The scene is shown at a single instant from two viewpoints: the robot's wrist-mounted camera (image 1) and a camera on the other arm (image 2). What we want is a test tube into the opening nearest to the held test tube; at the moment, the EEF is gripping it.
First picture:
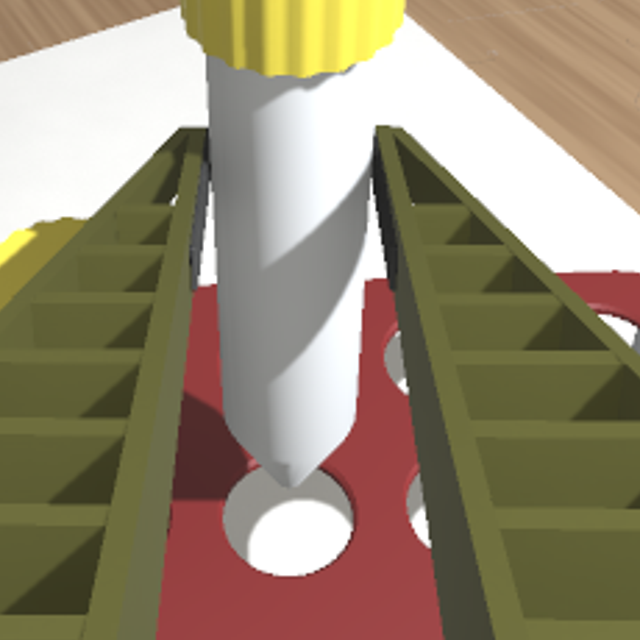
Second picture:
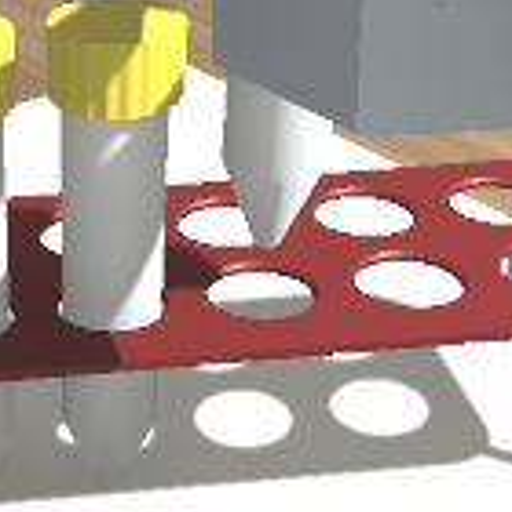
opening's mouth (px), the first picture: (287, 511)
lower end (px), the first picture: (288, 474)
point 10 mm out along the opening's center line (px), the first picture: (287, 476)
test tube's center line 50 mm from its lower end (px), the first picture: (290, 257)
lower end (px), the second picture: (266, 242)
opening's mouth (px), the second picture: (261, 289)
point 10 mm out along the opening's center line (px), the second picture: (265, 245)
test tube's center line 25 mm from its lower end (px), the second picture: (277, 123)
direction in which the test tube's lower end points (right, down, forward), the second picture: [0.04, 0.78, 0.63]
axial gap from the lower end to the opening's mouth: 10.8 mm
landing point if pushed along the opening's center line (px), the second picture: (261, 289)
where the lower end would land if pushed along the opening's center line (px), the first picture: (288, 511)
